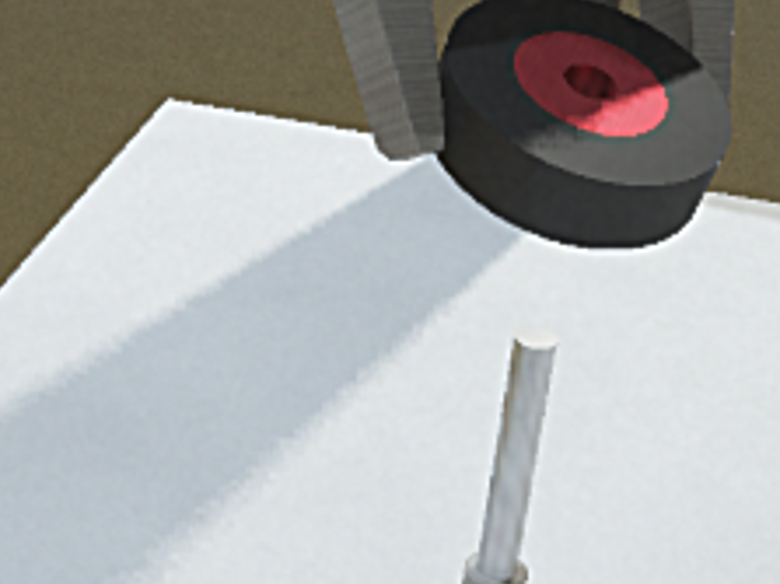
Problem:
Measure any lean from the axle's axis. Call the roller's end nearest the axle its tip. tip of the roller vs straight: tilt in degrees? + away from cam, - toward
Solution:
+16°
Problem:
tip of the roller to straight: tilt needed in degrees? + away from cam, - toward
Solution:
-16°
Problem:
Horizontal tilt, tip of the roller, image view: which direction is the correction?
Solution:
Right
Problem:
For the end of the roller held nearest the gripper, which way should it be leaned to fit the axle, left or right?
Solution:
left
